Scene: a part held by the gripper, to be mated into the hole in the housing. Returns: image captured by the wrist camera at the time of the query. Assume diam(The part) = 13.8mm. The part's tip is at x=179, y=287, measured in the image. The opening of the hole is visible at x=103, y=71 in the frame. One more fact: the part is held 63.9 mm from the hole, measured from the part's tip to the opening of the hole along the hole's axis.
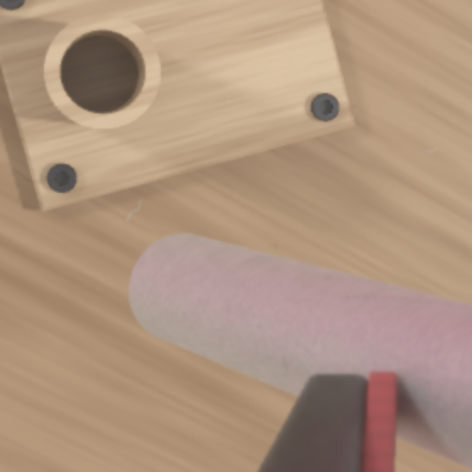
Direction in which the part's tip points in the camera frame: [-0.56, -0.05, 0.83]

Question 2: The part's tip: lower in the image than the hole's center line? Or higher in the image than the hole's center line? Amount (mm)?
Lower, 29 mm

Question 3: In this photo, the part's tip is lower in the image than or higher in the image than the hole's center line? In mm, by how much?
Lower, 29 mm

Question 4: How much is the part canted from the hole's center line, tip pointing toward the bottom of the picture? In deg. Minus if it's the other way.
-1.7

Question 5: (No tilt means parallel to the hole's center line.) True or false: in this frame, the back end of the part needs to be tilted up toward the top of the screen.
True
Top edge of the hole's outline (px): x=102, y=29
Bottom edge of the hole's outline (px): x=103, y=113

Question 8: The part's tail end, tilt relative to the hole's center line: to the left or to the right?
Right
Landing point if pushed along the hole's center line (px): x=145, y=239
